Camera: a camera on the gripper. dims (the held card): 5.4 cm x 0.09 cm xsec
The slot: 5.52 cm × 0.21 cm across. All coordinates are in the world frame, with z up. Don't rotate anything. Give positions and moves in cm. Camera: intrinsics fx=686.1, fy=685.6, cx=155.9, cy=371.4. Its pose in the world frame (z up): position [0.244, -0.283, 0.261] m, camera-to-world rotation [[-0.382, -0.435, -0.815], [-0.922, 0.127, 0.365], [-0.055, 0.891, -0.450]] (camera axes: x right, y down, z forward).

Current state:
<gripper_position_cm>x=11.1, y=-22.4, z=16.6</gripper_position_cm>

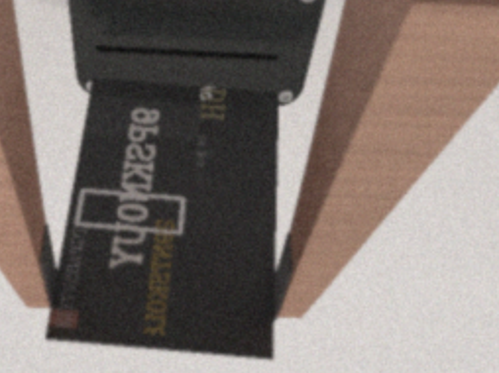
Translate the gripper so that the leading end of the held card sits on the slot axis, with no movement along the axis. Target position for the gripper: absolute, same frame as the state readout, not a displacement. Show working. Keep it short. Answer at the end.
Now at x=11.1, y=-22.4, z=16.6
Move by x=-0.3, y=0.1, z=0.0
x: 11.1 - 0.3 = 10.8
y: -22.4 + 0.1 = -22.3
z: 16.6 + 0.0 = 16.6
=> x=10.8, y=-22.3, z=16.6
